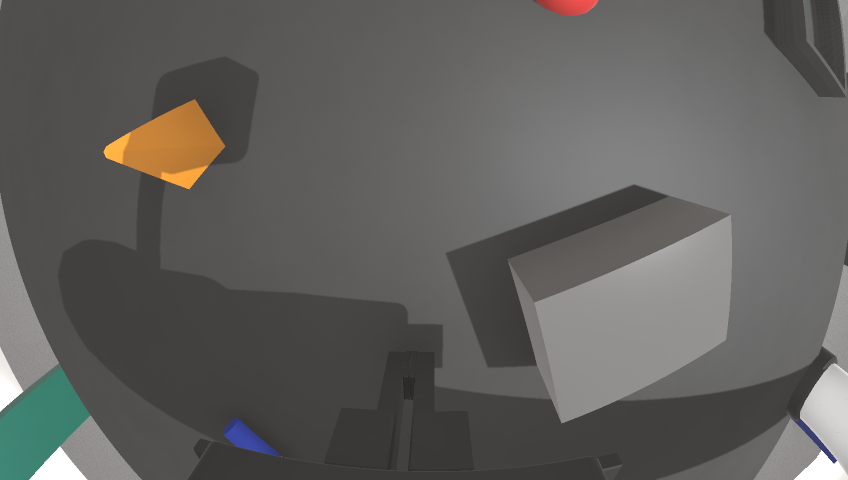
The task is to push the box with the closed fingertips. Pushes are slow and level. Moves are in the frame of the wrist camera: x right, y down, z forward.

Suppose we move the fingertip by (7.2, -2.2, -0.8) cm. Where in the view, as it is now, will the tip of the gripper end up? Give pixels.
(570, 316)

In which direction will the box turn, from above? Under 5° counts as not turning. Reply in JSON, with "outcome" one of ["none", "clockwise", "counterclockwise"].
{"outcome": "none"}
